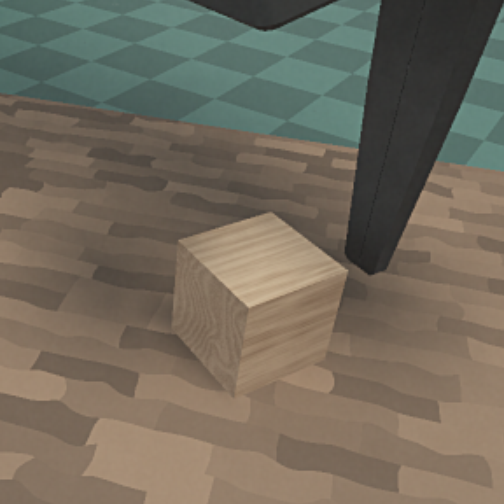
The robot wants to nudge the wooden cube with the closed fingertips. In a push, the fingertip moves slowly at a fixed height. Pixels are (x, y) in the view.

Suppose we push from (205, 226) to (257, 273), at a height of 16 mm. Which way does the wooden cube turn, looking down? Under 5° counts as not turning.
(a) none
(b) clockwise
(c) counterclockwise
b
